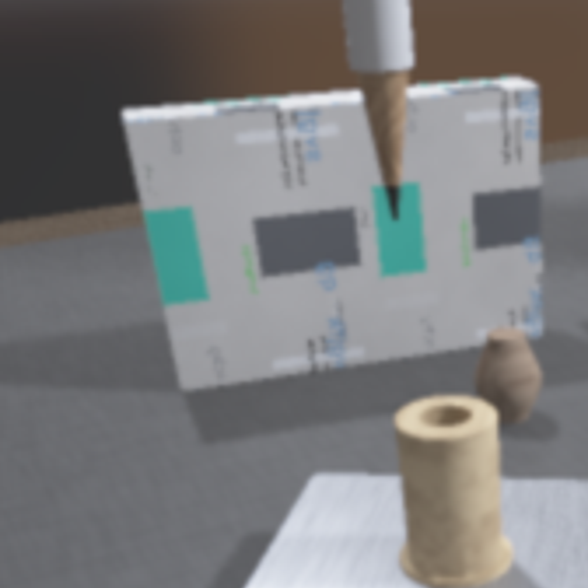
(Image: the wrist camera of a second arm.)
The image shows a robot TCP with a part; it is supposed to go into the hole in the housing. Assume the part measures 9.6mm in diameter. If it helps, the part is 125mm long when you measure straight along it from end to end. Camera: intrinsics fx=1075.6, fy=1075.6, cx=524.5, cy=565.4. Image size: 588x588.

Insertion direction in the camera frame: [0.03, 0.85, 0.53]
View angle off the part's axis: 76 degrees
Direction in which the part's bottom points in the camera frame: [0.03, 0.85, 0.53]
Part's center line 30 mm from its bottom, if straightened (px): [376, 15]
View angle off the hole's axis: 66 degrees
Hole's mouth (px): [445, 415]
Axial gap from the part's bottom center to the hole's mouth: 44.7 mm
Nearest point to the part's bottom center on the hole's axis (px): [428, 188]
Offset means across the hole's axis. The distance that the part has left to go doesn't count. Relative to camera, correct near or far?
Far
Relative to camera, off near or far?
Near
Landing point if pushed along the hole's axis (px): [417, 465]
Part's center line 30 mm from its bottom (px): [376, 15]
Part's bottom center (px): [395, 220]
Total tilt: 0 degrees
